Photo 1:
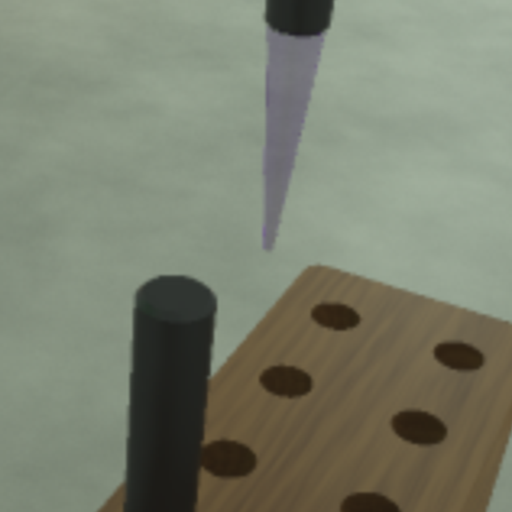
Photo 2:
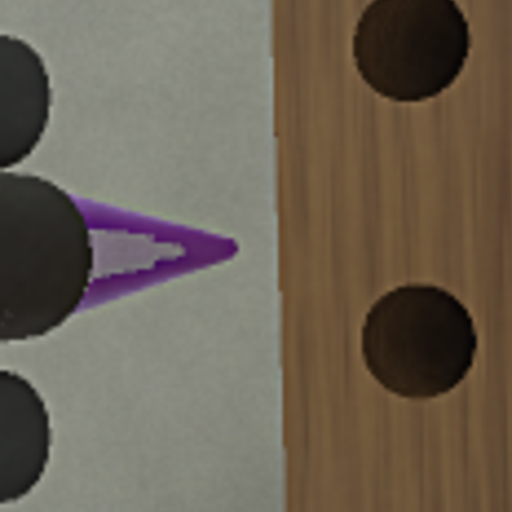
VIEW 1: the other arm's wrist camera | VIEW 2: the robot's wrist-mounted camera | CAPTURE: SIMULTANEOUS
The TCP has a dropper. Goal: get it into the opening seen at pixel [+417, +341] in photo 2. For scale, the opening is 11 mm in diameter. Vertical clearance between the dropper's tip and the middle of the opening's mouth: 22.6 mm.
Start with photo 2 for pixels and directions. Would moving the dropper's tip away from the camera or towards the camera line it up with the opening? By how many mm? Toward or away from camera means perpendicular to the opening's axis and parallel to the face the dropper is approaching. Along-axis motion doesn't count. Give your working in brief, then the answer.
Photo 2: tip at (226, 248), opening at (417, 341)
Photo 1: tip at (268, 248), opening at (286, 381)
Let g be the gap along the axis, d the offset away from photo 2's camera, and s the offset downward in photo 2
s ≈ -10.3 mm
In photo 2 it looks 14.5 mm out along the axis: 0.25 g + 0.96 d + 0.09 s = 14.5
In photo 1 it looks 25.5 mm out along the axis: 0.81 g + 0.13 d - 0.57 s = 25.5
Solving: g = 22.6 mm, d = 10.2 mm
=> towards, 10.2 mm

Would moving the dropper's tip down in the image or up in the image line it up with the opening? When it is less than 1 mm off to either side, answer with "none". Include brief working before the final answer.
Tip at (226, 248), opening at (417, 341)
Gap along the axis ≈ 22.6 mm
Pushed straight in, it lands at (302, 245)
Its miss has a component of 107.4 px up in the image
Scale that way ≈ 10.47 px/mm
Offset = 107.4 / 10.47 = 10.3 mm
=> down
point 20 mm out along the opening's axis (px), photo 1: (299, 297)
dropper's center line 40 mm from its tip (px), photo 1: (293, 51)
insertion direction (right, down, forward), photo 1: [-0.07, 0.79, 0.61]
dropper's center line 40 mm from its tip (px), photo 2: (45, 255)
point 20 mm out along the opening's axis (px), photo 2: (360, 352)
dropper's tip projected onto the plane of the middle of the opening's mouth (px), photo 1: (255, 341)
